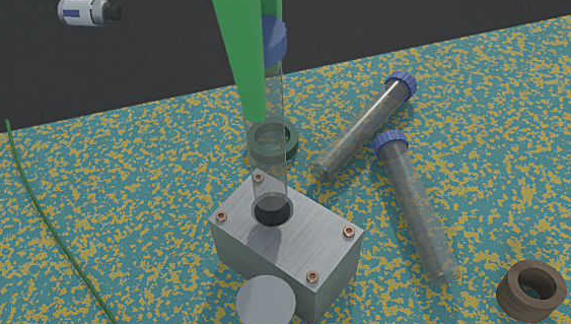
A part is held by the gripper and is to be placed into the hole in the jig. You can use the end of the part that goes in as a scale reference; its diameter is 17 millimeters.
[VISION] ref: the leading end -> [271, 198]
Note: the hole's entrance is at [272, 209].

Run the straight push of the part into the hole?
Yes. It's lined up and straight, so push it straight in.
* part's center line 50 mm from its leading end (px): [264, 131]
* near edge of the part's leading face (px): [272, 210]
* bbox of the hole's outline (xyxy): [253, 194, 290, 224]
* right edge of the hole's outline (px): [290, 207]
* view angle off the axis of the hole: 34°
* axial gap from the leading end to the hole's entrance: 10.1 mm
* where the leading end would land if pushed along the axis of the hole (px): [272, 209]
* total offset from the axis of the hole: 0.0 mm
